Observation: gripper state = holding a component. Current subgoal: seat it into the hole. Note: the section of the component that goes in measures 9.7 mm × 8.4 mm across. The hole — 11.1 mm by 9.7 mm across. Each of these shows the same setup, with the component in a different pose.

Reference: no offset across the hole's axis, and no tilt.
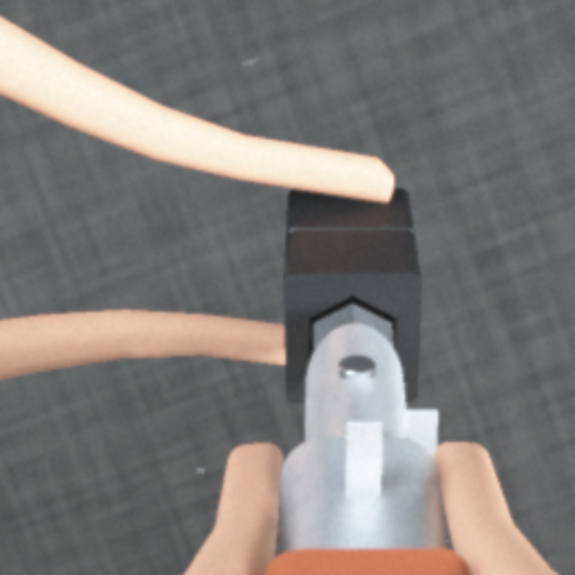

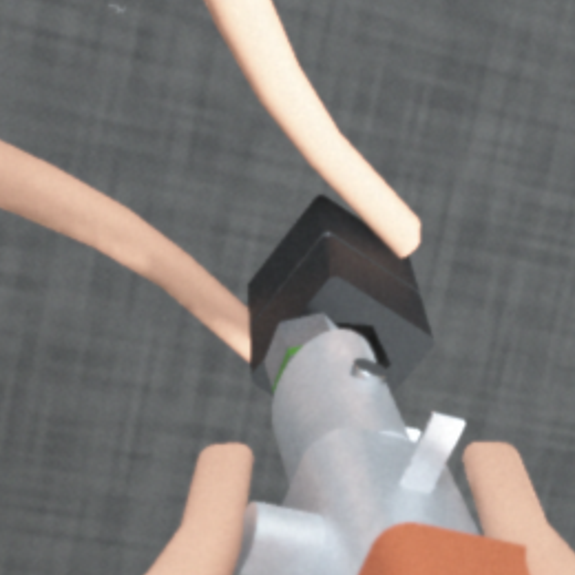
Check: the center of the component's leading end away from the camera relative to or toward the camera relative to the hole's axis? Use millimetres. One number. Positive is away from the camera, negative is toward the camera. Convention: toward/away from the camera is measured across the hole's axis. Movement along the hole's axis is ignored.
-3.7
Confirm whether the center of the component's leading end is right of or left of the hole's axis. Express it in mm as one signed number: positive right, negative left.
-3.7
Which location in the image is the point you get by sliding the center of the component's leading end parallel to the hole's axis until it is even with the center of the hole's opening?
(305,337)
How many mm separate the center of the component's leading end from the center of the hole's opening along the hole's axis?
2.9 mm

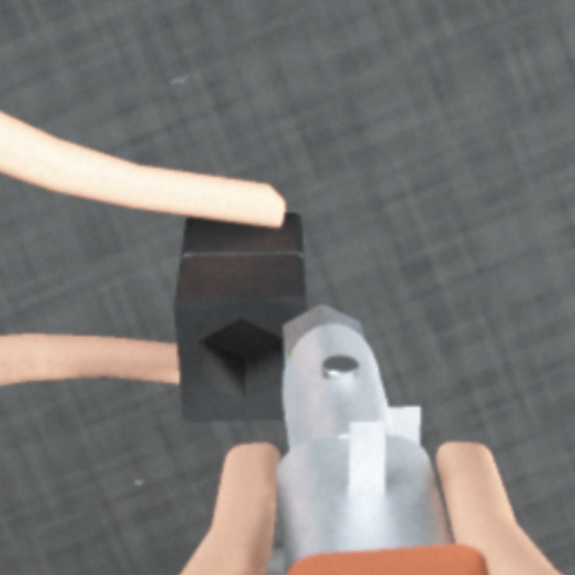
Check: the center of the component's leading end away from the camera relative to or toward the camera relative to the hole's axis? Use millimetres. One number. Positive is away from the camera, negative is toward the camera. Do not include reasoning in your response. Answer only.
-5.3
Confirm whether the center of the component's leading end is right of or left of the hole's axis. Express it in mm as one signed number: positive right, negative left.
8.8
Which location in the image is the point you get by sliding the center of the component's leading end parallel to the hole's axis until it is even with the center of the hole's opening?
(320,318)
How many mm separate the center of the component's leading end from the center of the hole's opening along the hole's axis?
5.2 mm

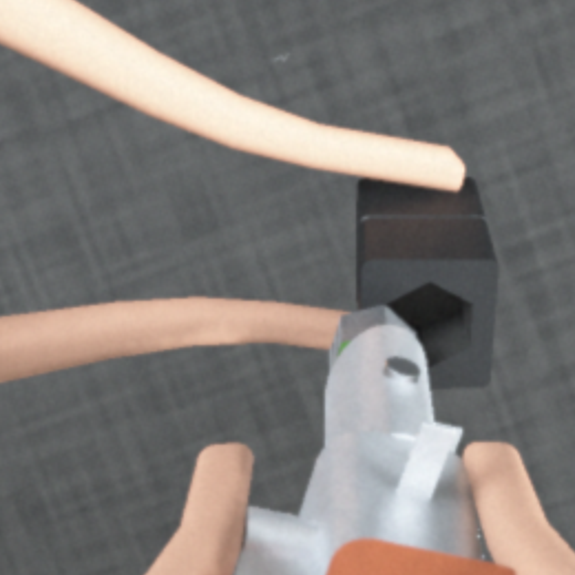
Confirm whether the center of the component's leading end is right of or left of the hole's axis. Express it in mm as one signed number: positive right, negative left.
-6.3
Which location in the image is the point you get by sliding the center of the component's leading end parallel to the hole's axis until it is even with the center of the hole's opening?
(370,329)
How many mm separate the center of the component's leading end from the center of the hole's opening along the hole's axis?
2.7 mm

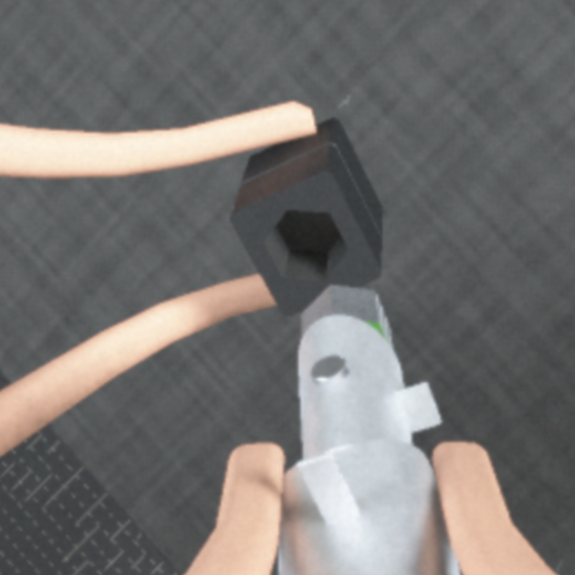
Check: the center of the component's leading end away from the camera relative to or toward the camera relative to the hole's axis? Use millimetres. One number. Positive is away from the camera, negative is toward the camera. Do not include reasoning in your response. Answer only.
-4.9
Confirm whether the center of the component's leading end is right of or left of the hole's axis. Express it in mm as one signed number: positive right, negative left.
5.6
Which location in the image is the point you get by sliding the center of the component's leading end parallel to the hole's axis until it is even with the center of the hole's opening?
(353,216)
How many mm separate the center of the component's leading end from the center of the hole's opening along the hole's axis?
30.4 mm

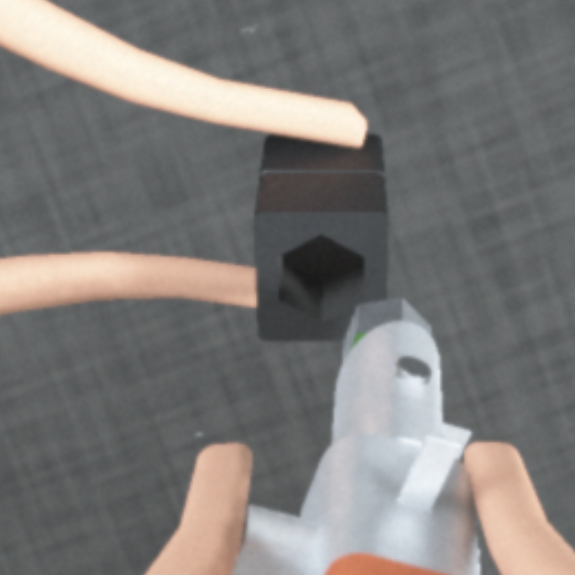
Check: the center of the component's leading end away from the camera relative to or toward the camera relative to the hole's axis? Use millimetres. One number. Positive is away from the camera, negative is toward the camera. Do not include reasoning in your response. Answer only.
3.0
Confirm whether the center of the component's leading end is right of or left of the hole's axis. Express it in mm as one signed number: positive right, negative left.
7.2
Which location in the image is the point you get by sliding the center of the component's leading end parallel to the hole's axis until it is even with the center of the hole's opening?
(385,301)
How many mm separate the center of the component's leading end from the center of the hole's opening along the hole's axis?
7.0 mm

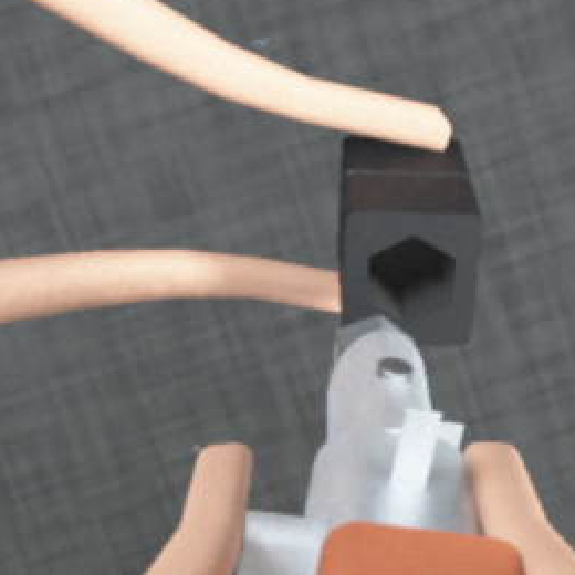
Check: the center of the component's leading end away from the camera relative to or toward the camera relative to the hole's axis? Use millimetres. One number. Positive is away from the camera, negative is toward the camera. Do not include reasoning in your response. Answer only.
5.4
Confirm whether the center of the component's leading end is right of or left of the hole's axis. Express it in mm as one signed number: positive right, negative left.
-5.2
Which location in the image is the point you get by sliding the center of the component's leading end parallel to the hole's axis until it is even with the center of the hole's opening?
(369,329)
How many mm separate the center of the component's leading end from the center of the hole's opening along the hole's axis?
5.3 mm
